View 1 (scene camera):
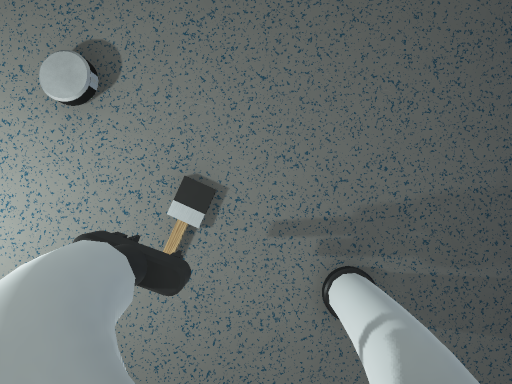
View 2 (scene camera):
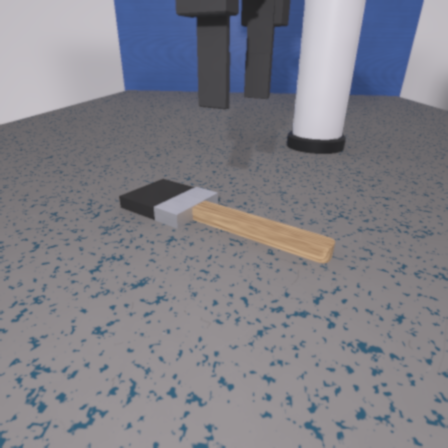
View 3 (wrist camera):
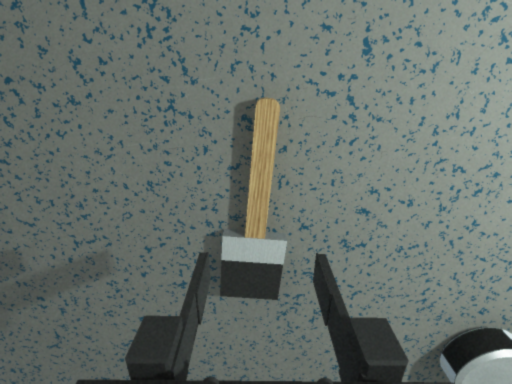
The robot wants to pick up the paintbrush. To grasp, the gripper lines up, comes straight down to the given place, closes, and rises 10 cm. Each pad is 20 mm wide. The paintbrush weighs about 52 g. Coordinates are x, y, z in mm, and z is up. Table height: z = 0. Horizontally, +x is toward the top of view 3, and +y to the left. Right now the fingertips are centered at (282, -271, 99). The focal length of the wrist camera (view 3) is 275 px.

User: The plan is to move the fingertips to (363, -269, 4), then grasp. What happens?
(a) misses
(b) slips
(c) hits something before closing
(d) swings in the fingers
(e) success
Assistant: e

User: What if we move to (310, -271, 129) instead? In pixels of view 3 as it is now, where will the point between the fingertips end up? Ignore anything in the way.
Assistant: (264, 259)

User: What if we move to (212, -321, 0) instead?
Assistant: (309, 259)
